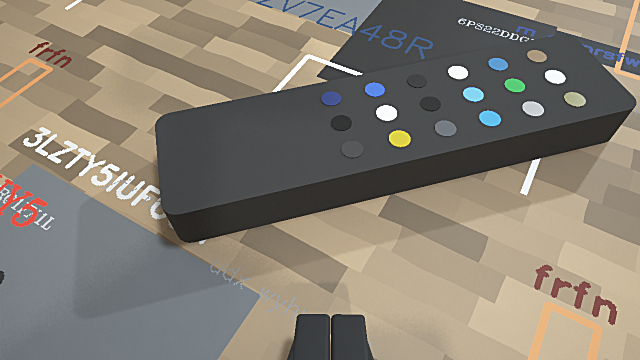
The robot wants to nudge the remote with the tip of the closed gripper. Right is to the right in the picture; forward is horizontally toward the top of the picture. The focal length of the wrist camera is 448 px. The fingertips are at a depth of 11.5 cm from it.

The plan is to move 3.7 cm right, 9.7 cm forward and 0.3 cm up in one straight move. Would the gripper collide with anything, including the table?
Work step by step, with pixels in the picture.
Path of the gripper's tip: (330, 332) to (426, 71)
Height above the table: 1.0 cm to 1.3 cm
After 4.7 cm, a finger hits the remote at (359, 173).
Answer: Yes.
